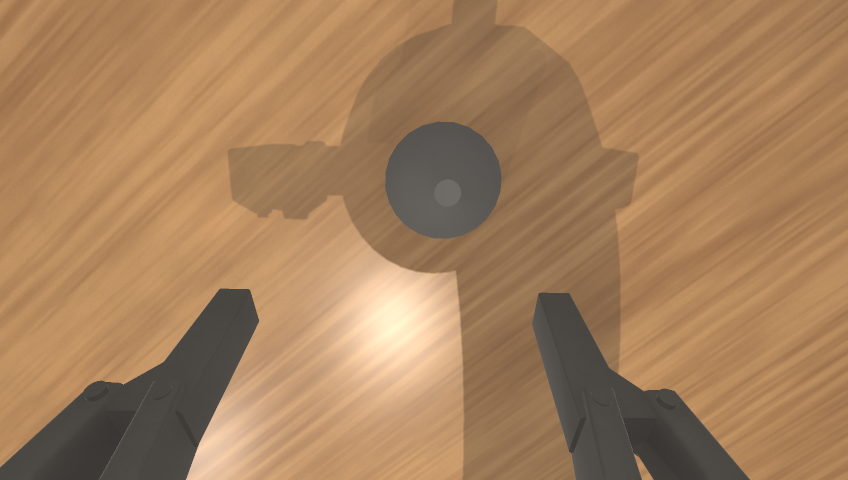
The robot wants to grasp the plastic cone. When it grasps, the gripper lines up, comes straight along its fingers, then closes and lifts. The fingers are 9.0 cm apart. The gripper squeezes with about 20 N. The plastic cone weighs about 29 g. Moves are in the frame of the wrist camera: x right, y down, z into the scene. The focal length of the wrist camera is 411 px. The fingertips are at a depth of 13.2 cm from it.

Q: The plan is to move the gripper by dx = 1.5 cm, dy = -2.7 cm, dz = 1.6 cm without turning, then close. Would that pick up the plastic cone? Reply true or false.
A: false

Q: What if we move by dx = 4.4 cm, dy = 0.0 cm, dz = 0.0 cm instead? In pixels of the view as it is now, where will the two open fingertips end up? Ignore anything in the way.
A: [391, 306] and [672, 309]

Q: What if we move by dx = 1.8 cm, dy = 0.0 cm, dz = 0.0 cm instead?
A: [312, 306] and [592, 309]

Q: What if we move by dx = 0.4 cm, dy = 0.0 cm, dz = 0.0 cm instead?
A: [266, 306] and [547, 309]

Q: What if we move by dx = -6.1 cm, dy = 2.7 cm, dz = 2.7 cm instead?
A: [127, 365] and [358, 368]

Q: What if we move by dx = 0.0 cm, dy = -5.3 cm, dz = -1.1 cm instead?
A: [238, 132] and [545, 135]
